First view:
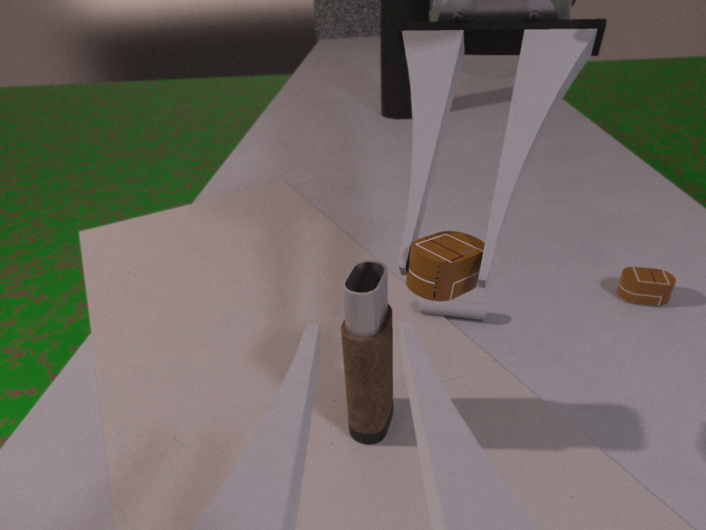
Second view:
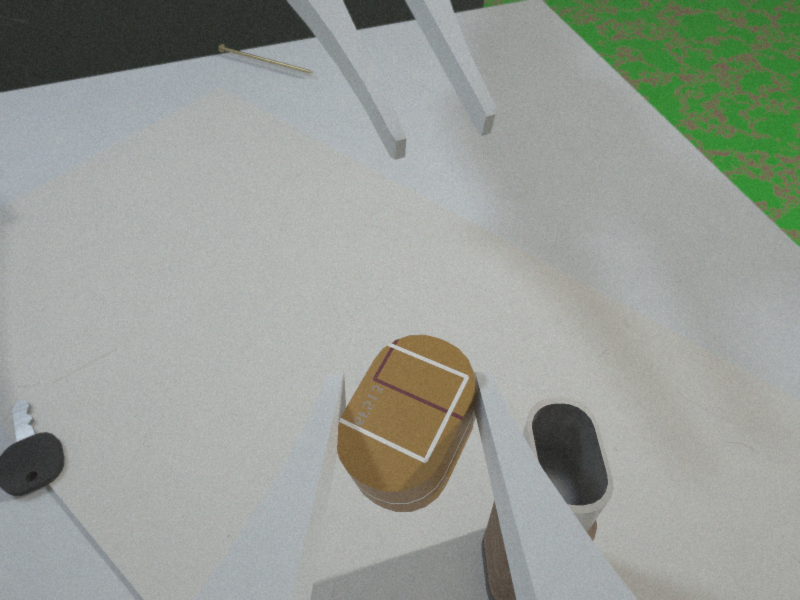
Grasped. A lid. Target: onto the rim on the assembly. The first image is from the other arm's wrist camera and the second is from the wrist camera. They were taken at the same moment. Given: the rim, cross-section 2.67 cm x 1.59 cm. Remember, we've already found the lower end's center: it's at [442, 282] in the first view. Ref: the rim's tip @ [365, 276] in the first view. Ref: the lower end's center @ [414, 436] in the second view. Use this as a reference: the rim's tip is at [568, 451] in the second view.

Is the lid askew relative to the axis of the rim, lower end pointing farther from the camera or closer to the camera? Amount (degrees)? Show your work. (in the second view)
Lower end at [414, 436]
10 mm back along its center line: [409, 419]
If it were straight, that would be at [414, 414]
The difference has a component of 6.6 px closer to the camera
At about 4.54 px/mm, that's 6.6 / 4.54 = 1.5 mm
Its upper end leans asin(1.5 / 10) = 9° that way, so its lower end points farther from the camera
=> farther, 9°
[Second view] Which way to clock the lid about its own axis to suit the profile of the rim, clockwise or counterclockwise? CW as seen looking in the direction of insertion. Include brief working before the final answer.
Across its lower end, its midline runs from [371, 416] to [459, 457]
Matched to the rim, that would run from [365, 440] to [463, 432]
So it's rolled about 30° clockwise
=> counterclockwise
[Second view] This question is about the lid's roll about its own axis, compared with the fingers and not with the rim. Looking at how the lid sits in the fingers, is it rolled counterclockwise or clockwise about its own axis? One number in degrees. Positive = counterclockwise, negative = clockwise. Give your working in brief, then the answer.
Across its lower end, its midline runs from [371, 416] to [459, 457]
Square in the fingers, that would run from [365, 438] to [464, 434]
So it's rolled about 28° clockwise
=> -28
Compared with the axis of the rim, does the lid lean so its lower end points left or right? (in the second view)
right
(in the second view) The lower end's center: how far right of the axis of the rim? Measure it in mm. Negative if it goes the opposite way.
-32.5
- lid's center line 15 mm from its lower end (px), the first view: [448, 249]
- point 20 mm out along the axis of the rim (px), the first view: [363, 236]
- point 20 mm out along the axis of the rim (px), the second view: [589, 406]
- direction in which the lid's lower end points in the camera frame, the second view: [0.12, 0.52, 0.84]
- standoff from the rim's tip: 4.4 mm
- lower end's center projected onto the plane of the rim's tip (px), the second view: [414, 445]
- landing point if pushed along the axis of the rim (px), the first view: [441, 291]
